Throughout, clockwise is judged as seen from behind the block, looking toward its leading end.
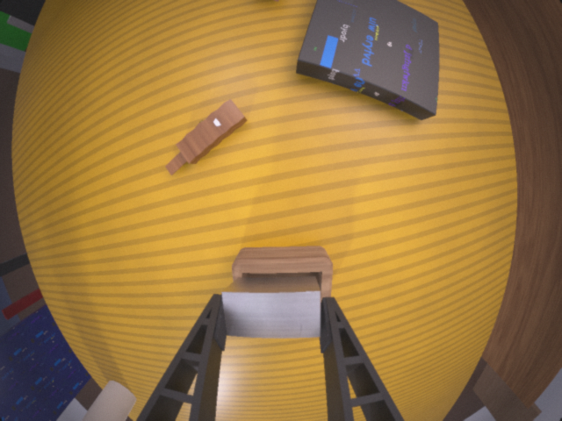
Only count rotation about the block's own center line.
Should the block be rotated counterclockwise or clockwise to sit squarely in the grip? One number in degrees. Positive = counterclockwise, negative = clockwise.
-4.2
